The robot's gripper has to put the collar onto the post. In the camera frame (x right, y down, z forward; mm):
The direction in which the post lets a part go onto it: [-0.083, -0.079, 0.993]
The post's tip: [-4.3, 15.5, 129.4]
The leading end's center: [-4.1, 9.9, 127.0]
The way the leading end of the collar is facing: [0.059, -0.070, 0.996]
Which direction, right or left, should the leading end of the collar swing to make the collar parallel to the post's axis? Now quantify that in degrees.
left, 8°
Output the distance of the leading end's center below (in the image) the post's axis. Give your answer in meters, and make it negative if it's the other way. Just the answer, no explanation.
-0.0058
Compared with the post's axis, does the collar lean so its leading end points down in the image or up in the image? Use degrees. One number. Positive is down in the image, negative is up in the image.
1
